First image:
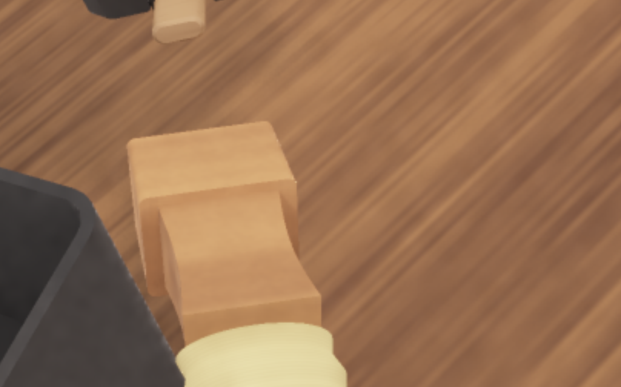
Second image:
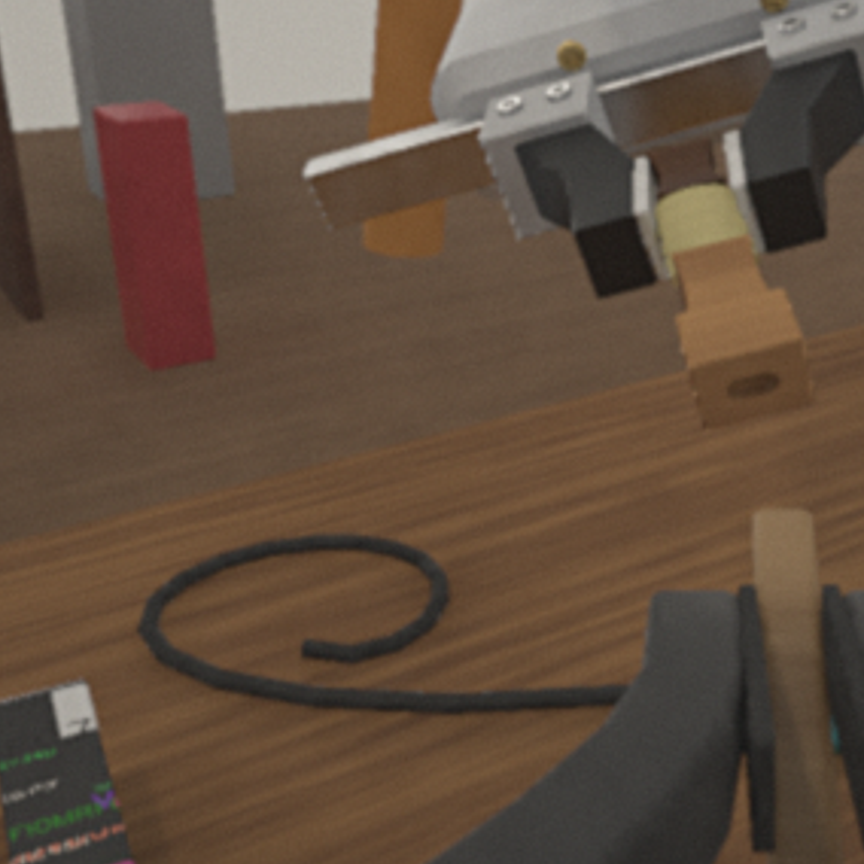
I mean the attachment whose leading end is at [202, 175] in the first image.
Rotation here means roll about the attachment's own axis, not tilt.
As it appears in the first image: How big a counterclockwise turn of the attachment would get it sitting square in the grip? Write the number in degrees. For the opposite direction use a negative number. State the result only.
-5
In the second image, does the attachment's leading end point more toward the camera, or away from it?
toward
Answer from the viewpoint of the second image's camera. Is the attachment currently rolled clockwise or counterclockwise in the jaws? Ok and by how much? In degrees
5 degrees clockwise
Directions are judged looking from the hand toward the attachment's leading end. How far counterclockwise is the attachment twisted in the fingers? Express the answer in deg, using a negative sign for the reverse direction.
5
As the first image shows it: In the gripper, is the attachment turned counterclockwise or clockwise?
counterclockwise
